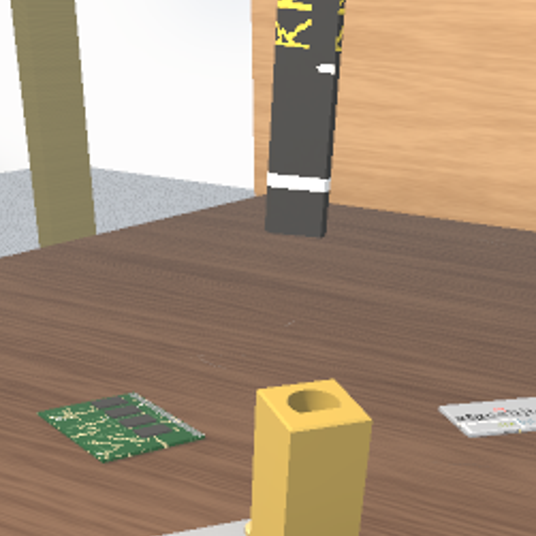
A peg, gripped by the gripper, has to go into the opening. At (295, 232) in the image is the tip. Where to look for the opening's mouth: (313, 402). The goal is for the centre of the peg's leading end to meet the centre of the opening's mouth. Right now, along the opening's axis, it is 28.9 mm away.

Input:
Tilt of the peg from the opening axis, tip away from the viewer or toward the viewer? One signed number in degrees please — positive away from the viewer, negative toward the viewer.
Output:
-9
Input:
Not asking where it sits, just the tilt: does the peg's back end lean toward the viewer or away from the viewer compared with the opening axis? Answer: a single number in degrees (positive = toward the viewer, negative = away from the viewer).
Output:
-9
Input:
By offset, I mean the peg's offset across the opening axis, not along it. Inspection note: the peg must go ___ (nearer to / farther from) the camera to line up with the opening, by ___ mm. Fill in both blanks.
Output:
Farther from, 9 mm
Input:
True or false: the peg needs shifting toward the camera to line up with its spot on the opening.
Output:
False
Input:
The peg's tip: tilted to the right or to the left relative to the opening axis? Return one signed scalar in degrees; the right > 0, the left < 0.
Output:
0
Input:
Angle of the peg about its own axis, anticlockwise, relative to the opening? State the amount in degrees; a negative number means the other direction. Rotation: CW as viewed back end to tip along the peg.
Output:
-25
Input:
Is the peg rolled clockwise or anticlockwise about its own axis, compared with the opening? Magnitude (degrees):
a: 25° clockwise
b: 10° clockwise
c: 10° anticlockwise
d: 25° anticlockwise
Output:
a
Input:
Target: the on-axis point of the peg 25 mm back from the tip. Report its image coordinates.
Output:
(310, 10)
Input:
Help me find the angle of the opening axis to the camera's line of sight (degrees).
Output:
62°
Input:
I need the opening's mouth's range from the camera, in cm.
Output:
16.1 cm
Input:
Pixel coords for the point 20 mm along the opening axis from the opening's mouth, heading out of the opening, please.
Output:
(324, 275)
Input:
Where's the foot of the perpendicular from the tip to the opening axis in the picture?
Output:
(329, 212)
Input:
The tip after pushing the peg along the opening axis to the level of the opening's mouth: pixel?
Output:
(283, 429)
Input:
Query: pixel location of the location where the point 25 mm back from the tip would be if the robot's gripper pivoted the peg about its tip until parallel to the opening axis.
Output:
(308, 13)
